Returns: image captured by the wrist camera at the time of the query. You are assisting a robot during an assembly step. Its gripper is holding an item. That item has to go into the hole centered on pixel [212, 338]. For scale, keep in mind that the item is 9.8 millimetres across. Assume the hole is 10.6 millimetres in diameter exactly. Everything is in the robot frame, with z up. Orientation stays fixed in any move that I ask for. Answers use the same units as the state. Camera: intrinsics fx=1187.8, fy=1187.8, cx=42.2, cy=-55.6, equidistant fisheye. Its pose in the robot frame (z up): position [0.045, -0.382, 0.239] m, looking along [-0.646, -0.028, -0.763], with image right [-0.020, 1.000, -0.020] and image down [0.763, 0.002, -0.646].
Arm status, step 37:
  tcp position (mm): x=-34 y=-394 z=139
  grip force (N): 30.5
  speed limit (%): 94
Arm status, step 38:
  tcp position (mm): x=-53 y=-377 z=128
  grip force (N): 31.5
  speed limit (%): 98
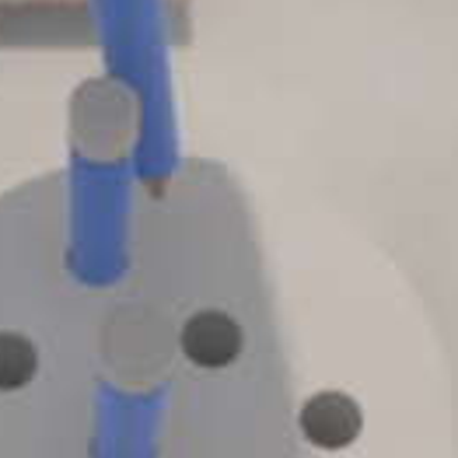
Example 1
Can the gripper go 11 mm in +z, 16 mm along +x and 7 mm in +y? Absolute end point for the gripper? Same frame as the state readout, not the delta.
x=-37 y=-370 z=139
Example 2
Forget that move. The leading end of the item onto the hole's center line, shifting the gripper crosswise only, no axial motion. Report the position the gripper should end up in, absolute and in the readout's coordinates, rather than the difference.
x=-26 y=-369 z=128
